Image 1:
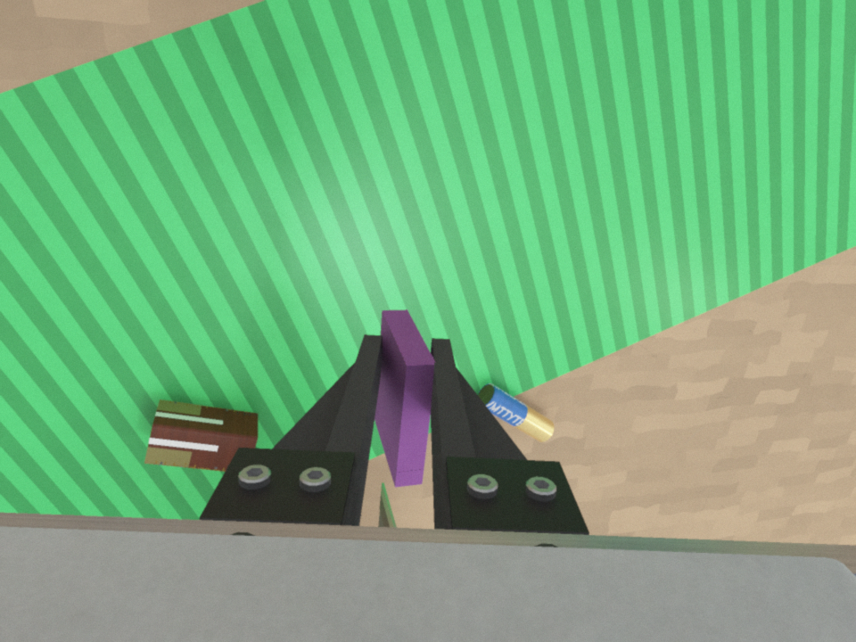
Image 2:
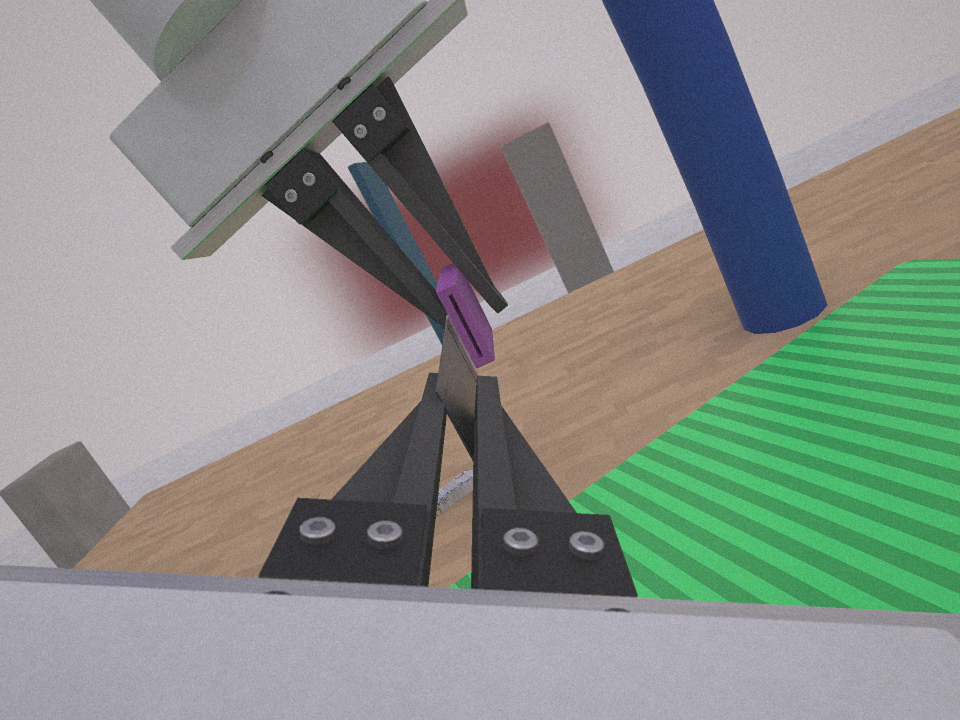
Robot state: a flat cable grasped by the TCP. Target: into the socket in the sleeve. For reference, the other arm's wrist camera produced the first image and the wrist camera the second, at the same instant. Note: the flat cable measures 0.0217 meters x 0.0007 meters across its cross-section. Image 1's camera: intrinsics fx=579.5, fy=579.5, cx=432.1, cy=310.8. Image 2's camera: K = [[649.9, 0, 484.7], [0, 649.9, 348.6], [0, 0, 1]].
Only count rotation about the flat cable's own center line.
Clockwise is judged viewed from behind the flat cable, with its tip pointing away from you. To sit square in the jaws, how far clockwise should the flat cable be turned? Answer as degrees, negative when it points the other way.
29
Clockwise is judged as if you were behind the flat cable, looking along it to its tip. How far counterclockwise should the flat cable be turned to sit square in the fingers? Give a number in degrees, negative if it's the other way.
-29
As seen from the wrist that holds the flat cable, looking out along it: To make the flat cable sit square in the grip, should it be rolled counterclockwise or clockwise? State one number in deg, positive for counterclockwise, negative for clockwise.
-29
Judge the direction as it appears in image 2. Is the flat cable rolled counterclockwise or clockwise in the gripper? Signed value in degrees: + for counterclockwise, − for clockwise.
29
